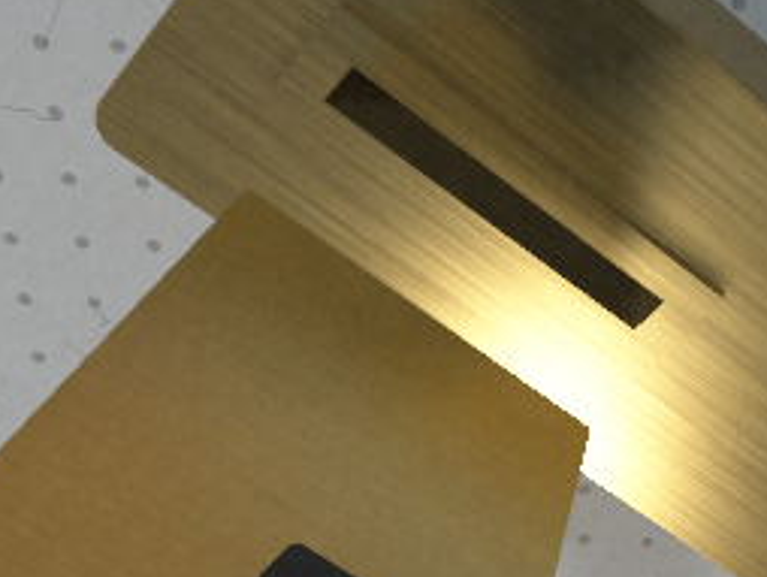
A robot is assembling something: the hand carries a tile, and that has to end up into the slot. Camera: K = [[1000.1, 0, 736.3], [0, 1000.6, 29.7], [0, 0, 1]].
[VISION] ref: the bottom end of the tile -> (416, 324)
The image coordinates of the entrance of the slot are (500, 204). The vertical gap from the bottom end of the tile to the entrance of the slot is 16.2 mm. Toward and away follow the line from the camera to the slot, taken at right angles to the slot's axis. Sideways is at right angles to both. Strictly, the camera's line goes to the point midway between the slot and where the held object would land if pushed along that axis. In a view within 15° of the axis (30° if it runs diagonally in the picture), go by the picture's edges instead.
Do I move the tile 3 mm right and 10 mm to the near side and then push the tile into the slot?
No. Tilt the tile's back end 3.3° to the near side, pivoting on its leading end. Then make that move, and push it straight in.
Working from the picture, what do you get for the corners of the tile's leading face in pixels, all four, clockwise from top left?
(248, 186), (591, 426), (567, 448), (226, 213)
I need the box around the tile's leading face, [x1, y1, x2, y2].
[226, 186, 591, 448]
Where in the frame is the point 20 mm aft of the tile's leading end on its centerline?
(348, 451)
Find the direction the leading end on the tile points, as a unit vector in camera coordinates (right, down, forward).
[0.05, -0.39, 0.92]
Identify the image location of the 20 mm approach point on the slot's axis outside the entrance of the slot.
(459, 292)
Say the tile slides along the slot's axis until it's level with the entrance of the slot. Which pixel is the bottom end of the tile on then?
(453, 251)
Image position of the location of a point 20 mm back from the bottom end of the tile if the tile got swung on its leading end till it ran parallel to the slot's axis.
(354, 445)
